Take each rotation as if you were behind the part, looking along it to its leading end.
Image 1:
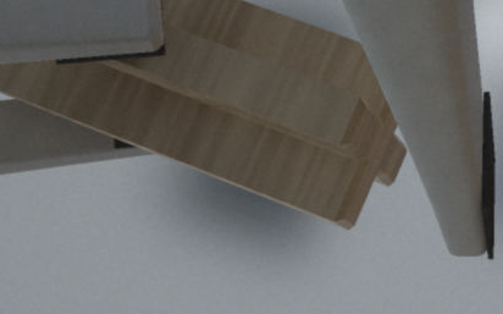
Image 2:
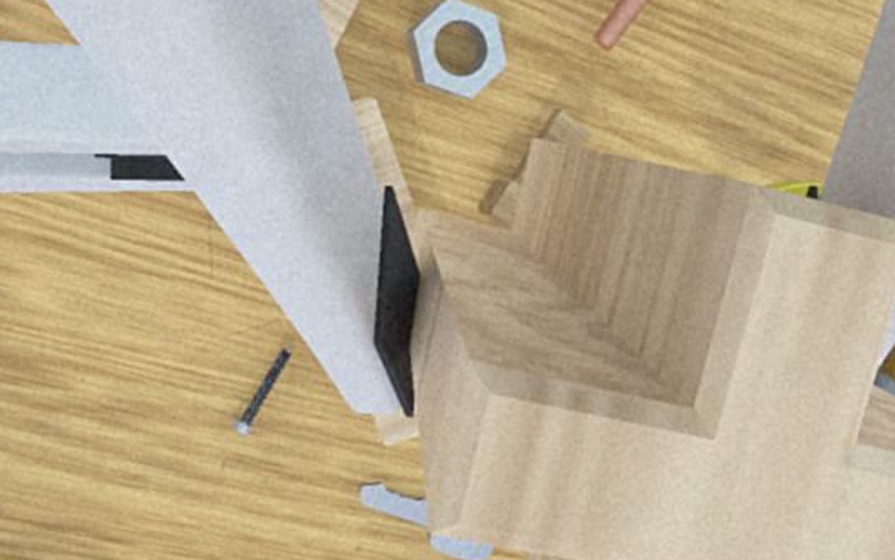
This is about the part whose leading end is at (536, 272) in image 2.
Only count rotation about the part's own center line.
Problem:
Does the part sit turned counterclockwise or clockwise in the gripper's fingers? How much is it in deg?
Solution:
clockwise, 14°
